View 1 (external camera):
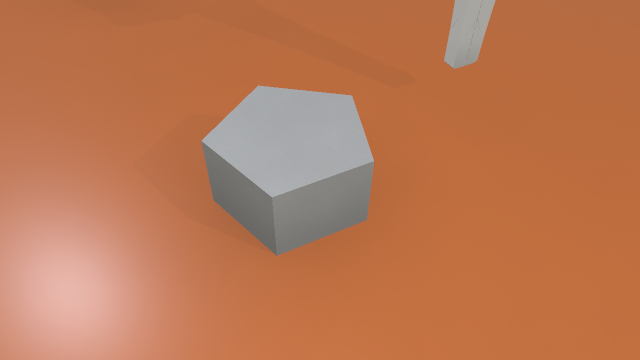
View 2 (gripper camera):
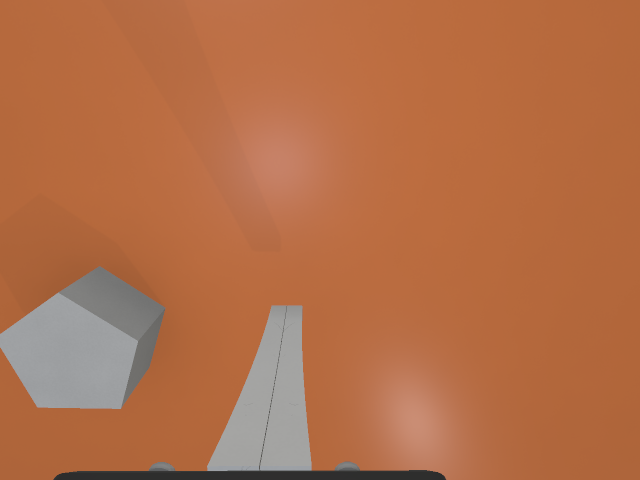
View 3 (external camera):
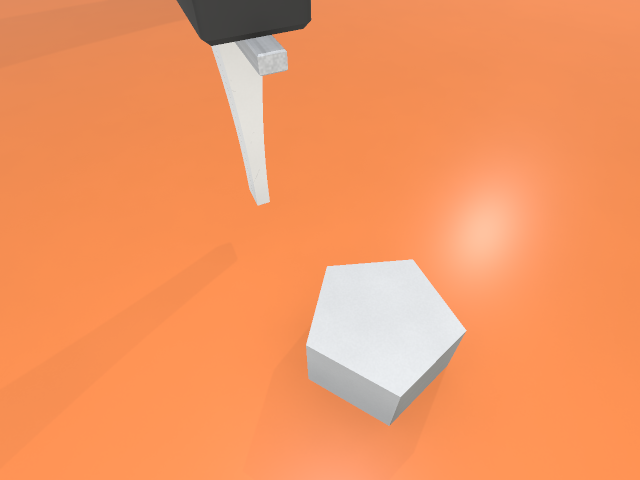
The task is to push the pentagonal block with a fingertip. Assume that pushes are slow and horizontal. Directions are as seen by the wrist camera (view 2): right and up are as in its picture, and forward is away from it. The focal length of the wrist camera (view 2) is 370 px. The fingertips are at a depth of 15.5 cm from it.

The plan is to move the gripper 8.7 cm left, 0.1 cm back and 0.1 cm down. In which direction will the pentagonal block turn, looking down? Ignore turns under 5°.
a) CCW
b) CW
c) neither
a
